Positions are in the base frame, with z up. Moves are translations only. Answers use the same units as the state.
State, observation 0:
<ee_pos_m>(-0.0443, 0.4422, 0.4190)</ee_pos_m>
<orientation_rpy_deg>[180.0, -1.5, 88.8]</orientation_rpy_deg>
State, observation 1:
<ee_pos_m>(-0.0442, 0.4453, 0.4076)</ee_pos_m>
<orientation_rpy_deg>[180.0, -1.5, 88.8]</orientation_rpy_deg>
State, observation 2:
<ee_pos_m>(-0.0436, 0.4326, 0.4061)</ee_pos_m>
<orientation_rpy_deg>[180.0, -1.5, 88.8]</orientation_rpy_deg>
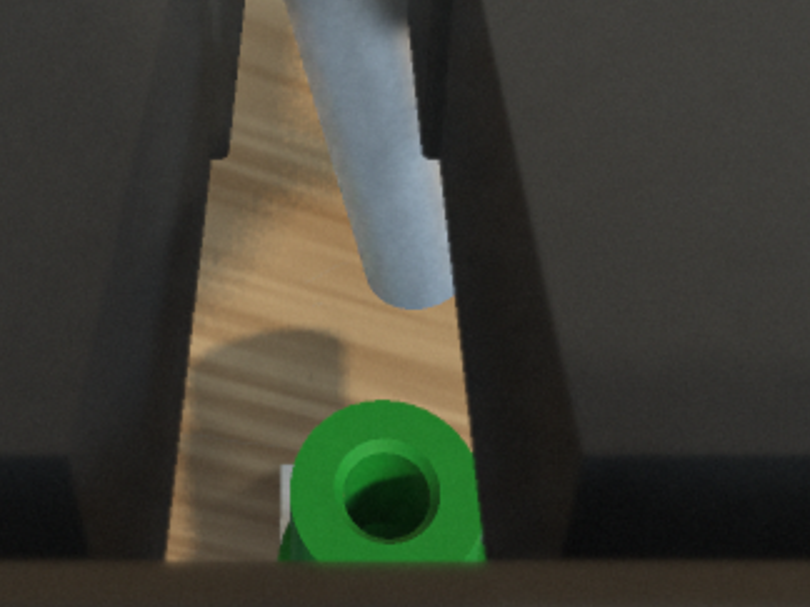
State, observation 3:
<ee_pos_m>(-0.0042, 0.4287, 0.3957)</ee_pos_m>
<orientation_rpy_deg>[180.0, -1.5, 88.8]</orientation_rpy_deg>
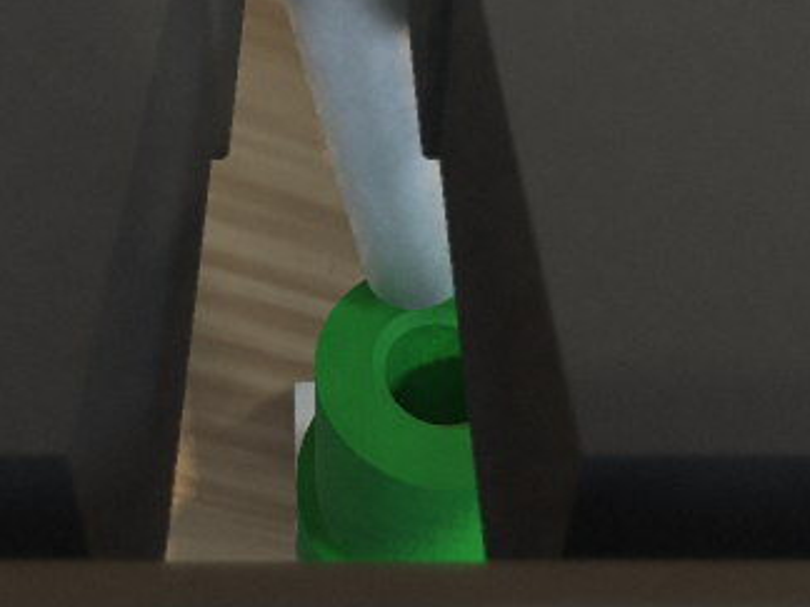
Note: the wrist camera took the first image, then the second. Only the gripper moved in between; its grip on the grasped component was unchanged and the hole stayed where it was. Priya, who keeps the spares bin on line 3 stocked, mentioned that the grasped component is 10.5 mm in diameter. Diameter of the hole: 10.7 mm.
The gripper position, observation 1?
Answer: (-0.0442, 0.4453, 0.4076)
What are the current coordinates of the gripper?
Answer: (-0.0042, 0.4287, 0.3957)
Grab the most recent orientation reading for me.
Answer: [180.0, -1.5, 88.8]
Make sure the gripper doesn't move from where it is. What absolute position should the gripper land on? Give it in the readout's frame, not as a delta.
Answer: (-0.0042, 0.4287, 0.3957)
